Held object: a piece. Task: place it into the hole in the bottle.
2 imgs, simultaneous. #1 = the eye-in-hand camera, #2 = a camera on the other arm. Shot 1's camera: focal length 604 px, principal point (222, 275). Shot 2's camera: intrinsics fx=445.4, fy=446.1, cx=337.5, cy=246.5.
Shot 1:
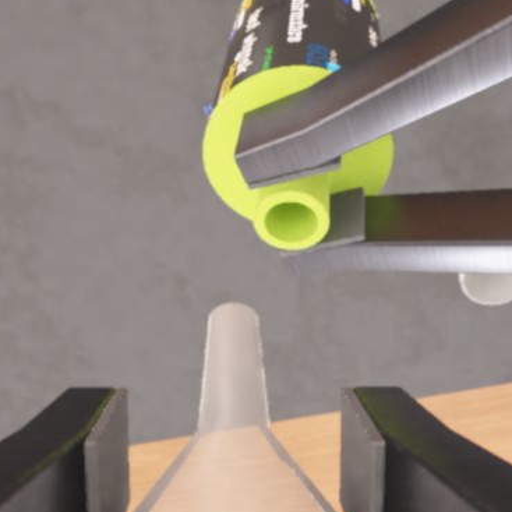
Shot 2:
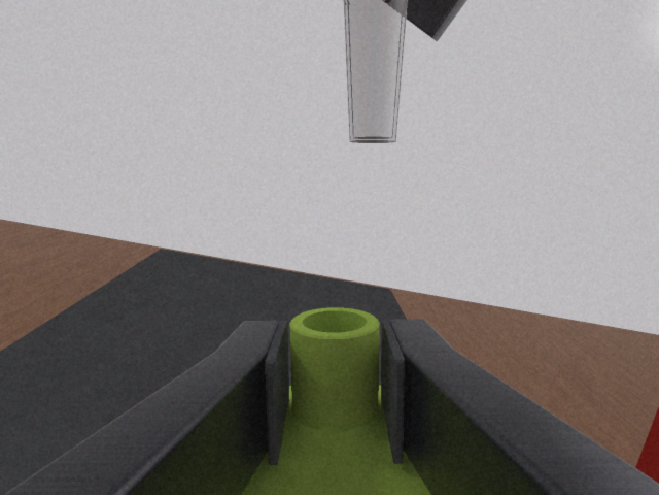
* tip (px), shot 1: (233, 320)
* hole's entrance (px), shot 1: (291, 222)
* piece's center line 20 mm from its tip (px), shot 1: (233, 398)
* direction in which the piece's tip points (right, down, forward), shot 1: [0.01, -0.68, 0.73]
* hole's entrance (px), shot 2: (334, 320)
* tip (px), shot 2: (372, 141)
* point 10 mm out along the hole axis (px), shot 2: (334, 276)
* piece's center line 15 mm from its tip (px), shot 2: (374, 69)
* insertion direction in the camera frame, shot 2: [0.01, 0.98, 0.17]
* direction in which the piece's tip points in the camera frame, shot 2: [0.00, 0.95, 0.30]
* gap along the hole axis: 3.9 cm
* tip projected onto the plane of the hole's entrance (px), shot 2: (371, 309)
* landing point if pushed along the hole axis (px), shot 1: (251, 204)
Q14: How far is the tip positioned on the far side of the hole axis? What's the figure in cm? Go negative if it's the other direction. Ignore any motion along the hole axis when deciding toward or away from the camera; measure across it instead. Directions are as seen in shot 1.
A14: -0.5
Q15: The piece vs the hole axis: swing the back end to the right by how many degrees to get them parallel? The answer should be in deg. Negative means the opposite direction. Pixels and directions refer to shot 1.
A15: -6.8
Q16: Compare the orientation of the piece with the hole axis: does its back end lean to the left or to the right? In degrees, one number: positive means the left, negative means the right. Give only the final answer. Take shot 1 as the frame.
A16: -6.8
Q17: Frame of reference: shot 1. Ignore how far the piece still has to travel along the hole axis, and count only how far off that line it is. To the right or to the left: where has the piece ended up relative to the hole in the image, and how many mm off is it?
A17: To the left, 11 mm
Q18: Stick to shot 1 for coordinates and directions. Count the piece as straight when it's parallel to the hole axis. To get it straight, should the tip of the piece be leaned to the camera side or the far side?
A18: Lean it 3.1° to the camera side.
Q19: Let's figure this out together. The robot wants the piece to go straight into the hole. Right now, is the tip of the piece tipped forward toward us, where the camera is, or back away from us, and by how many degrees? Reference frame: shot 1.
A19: Back away from us, 3.1 degrees.
